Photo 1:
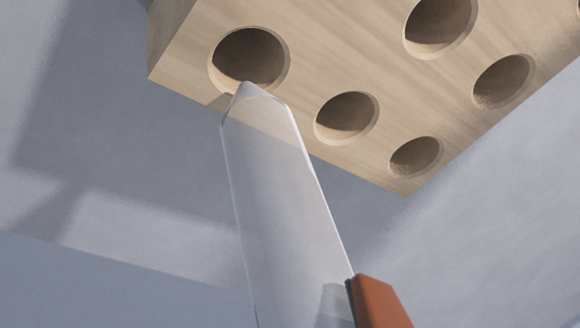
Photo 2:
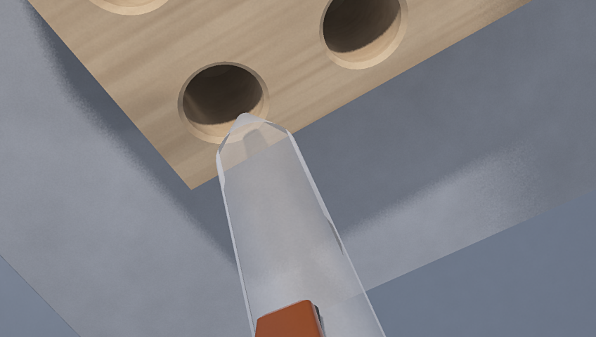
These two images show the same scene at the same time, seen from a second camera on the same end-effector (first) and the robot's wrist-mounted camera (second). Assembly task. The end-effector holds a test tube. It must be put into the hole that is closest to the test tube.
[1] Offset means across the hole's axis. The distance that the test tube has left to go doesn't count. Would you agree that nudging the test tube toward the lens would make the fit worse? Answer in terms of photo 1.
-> No

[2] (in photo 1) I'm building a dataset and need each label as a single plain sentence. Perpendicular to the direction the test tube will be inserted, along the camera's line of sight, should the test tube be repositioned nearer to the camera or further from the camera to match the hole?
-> It should be repositioned nearer to the camera.

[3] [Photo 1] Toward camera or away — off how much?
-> 8 mm away from the camera.

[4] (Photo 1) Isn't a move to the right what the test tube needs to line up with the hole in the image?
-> Yes

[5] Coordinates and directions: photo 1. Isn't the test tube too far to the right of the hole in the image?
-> No

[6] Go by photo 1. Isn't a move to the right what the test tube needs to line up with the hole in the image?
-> Yes
